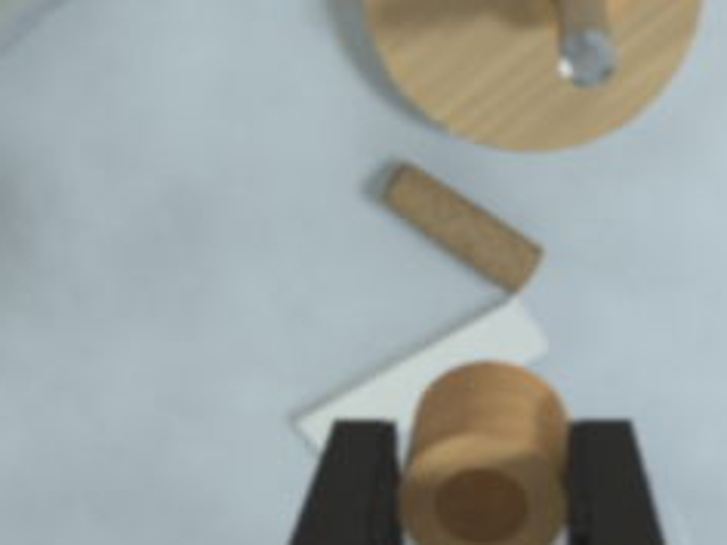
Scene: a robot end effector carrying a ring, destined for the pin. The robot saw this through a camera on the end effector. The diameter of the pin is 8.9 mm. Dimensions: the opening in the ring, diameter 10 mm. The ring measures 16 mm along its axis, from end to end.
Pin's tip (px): (588, 62)
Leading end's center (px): (491, 427)
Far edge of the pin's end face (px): (588, 80)
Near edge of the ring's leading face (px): (487, 359)
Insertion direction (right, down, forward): [0.00, -0.55, 0.84]
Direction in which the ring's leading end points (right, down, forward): [0.05, -0.55, 0.83]
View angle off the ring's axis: 32.0°
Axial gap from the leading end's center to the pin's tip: 74.3 mm
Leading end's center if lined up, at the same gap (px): (615, 271)
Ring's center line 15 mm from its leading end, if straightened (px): (488, 502)
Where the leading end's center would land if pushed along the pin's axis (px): (500, 184)

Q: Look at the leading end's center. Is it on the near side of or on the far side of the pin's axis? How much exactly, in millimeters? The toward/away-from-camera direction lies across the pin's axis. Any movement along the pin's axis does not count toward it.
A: Far side, 19.0 mm
